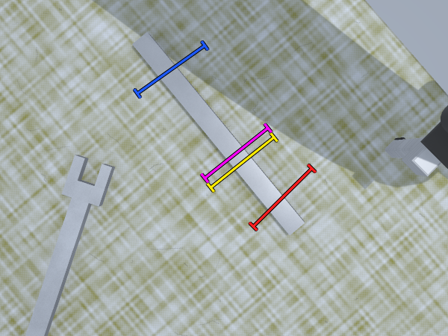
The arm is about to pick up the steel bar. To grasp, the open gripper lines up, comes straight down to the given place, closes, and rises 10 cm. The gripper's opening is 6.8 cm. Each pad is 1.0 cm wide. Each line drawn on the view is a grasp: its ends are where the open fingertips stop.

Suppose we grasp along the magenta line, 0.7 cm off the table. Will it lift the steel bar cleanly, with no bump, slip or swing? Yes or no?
Yes
